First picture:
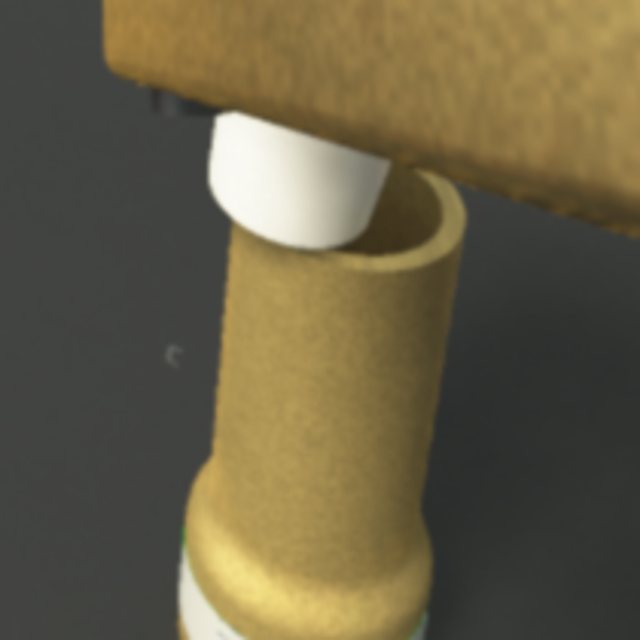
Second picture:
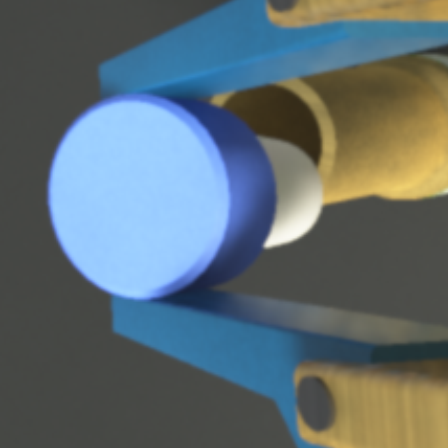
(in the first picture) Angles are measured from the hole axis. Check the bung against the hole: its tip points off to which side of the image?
Left
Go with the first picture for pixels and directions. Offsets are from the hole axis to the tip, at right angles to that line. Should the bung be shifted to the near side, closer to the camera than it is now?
No
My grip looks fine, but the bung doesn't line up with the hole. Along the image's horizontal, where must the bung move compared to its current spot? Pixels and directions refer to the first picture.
To the right of it.
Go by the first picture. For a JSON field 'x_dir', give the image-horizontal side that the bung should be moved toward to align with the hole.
right
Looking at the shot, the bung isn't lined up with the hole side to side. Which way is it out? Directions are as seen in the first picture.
Left
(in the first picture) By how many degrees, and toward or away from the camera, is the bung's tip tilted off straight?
3 degrees, away from the camera.
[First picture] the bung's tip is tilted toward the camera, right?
no
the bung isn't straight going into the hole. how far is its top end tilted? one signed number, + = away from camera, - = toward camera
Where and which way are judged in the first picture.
-3°
